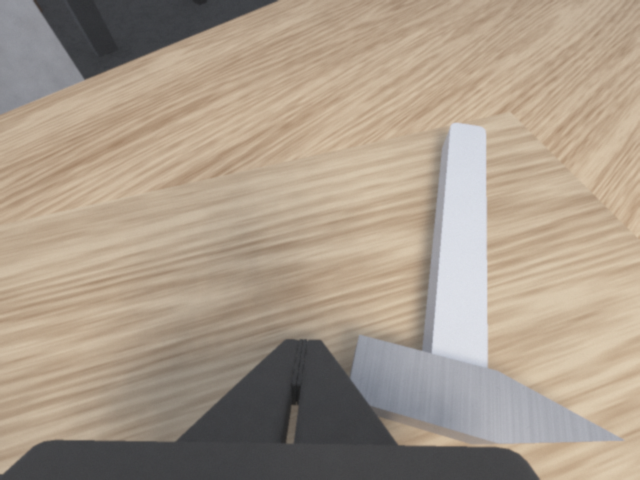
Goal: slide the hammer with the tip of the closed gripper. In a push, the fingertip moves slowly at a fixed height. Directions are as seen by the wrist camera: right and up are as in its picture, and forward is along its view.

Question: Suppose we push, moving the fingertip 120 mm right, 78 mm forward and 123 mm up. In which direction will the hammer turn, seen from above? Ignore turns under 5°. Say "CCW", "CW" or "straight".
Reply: CW
